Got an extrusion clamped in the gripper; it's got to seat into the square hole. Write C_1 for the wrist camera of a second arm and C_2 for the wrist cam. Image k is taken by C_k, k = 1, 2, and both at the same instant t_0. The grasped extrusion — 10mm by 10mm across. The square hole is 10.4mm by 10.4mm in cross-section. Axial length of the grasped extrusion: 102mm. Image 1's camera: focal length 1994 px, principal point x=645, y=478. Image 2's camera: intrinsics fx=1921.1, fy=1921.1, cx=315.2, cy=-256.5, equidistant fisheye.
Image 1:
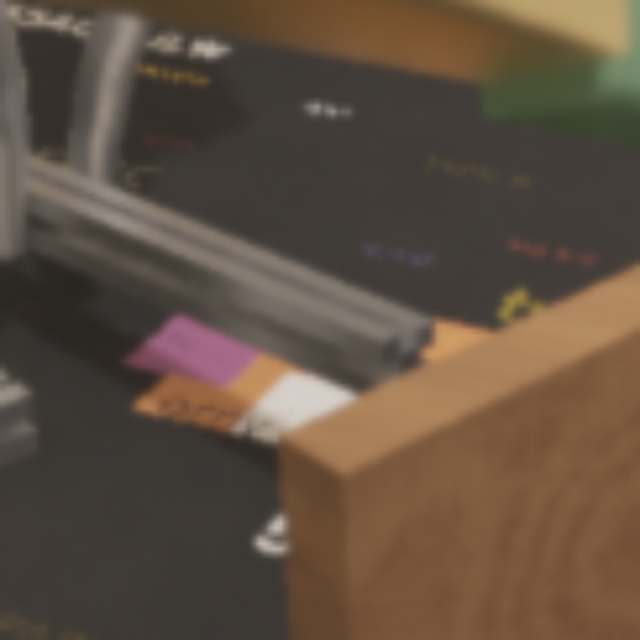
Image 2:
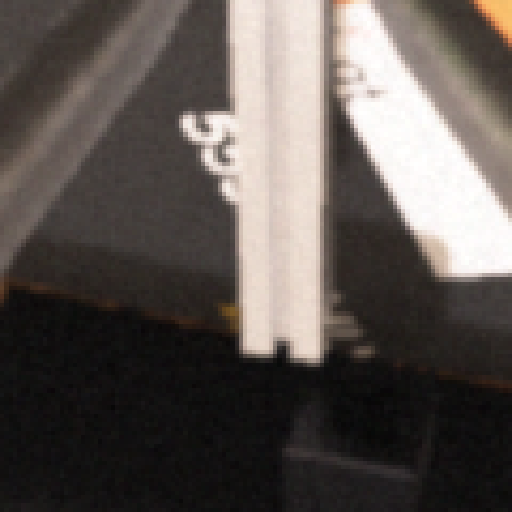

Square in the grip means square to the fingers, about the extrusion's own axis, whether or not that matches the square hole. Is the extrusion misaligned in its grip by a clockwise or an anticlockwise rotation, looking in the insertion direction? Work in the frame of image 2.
Clockwise
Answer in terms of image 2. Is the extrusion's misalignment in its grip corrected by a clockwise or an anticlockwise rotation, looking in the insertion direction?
Anticlockwise
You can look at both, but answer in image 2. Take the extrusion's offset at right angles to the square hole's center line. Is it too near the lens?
No
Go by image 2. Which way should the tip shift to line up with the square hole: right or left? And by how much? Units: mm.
10 mm right
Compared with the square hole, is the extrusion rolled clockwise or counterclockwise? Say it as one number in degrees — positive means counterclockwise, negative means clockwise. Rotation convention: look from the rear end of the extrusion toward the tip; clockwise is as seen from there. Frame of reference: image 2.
5
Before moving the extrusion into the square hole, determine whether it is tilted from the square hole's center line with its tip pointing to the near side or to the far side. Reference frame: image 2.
near side
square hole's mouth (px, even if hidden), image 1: x=539, y=366
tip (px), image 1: x=409, y=364
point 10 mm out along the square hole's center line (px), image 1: x=488, y=339
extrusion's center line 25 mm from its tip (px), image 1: x=287, y=312
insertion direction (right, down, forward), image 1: [0.74, 0.41, -0.54]
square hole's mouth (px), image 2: x=363, y=409
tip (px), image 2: x=288, y=327
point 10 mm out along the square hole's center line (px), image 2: x=366, y=369
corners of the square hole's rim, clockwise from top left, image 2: x=334, y=371, x=408, y=386, x=393, y=448, x=317, y=433
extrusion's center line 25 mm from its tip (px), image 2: x=286, y=199
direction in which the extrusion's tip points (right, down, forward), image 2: [0.00, 0.83, 0.55]
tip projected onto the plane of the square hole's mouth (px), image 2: x=288, y=384
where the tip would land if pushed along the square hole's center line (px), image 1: x=481, y=404
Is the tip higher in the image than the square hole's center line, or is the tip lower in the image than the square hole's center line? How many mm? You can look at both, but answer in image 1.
8 mm lower
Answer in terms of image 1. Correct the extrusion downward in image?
No
